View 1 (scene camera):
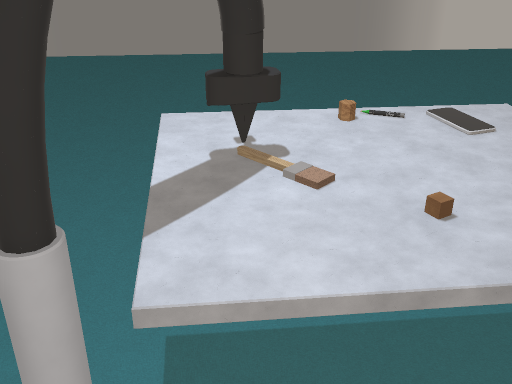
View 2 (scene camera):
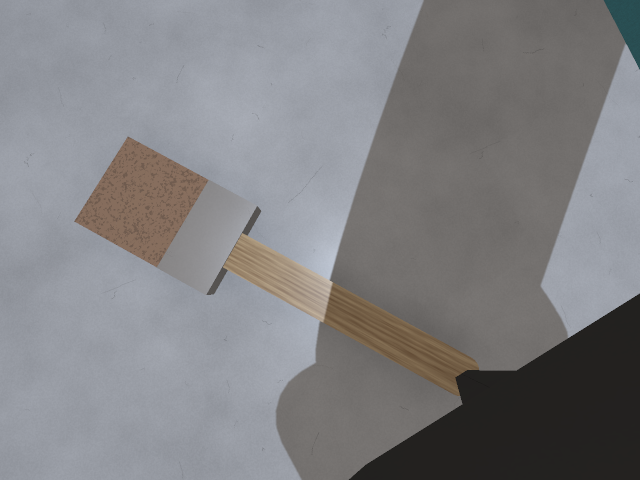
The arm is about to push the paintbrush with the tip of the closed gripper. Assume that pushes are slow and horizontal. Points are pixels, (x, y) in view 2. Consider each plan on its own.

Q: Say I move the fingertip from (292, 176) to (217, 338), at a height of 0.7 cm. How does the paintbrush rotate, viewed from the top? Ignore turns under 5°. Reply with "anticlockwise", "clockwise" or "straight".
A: clockwise

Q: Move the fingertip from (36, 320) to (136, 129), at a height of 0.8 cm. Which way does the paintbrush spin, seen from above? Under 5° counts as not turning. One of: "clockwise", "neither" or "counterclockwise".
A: clockwise

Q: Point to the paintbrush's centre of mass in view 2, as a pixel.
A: (245, 256)
